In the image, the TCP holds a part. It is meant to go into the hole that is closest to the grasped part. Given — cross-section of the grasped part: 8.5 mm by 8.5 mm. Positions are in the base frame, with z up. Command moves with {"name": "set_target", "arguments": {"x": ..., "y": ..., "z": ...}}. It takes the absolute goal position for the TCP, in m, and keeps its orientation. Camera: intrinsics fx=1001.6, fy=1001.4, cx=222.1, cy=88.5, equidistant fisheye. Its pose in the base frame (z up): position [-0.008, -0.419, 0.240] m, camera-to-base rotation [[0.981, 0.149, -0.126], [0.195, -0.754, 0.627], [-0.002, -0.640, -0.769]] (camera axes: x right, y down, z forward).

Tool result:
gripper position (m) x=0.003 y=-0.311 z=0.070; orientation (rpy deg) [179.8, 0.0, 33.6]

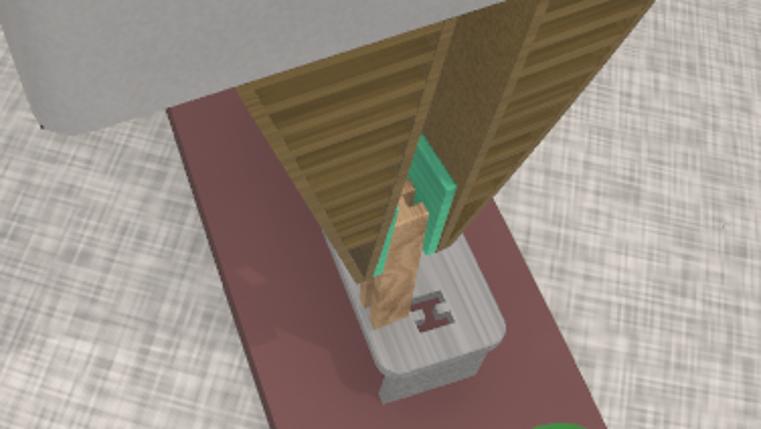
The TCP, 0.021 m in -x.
{"name": "set_target", "arguments": {"x": -0.018, "y": -0.311, "z": 0.070}}
